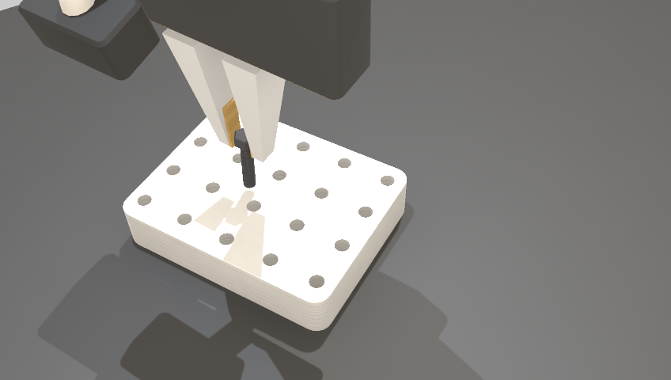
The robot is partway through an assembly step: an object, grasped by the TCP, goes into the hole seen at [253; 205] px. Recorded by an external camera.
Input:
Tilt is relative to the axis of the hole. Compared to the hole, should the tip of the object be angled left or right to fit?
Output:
Right.
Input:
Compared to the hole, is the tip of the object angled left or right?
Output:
Left.
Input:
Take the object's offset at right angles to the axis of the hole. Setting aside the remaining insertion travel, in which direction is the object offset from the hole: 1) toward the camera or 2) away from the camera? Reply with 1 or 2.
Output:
2
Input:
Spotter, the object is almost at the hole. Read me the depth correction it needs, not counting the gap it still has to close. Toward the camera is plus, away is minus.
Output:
+12.6 mm
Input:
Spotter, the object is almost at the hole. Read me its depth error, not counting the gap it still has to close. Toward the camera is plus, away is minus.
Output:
-12.6 mm
